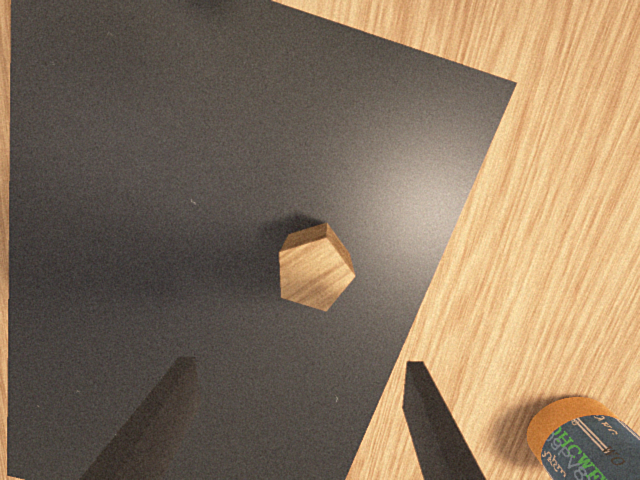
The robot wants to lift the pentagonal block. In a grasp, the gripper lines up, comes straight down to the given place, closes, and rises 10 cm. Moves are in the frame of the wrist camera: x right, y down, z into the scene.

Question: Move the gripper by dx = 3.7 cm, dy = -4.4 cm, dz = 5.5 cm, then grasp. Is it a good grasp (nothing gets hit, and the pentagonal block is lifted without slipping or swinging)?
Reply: No

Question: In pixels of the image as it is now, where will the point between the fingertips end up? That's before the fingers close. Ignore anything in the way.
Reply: [371, 260]

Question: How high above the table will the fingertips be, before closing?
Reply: 1.2 cm

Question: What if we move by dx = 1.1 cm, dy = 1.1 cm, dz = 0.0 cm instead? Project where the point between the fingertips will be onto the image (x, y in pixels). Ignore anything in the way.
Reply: [328, 411]

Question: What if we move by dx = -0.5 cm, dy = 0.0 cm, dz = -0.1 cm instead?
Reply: [286, 383]

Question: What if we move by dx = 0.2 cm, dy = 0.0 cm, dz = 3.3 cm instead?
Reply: [308, 351]

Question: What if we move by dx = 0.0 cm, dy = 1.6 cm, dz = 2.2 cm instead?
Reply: [303, 394]

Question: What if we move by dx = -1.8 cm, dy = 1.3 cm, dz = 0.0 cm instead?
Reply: [253, 415]

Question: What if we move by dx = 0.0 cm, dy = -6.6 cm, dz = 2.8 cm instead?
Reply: [304, 219]

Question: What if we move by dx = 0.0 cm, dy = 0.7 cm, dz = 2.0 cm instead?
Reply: [303, 377]
